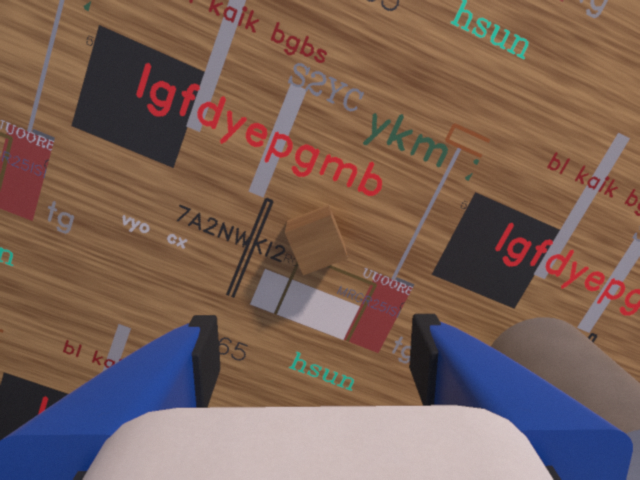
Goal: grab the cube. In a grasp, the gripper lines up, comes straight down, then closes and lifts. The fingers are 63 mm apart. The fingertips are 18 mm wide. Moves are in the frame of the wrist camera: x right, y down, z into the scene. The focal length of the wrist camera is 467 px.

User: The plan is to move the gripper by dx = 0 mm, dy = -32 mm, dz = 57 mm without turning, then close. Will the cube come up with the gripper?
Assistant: Yes.

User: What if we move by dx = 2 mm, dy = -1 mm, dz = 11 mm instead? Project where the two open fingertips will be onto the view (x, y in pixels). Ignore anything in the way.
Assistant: (231, 334) and (409, 332)

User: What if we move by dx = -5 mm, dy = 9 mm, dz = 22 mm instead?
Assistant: (217, 353) and (384, 351)

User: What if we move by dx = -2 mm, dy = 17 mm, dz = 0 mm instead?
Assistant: (213, 396) and (404, 394)

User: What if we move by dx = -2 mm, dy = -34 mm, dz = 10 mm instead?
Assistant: (219, 238) and (399, 237)

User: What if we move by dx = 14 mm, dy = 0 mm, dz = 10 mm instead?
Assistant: (264, 336) and (443, 335)

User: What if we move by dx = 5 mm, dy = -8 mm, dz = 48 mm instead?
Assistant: (254, 300) and (399, 299)

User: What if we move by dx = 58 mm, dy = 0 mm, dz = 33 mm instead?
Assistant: (381, 324) and (537, 323)
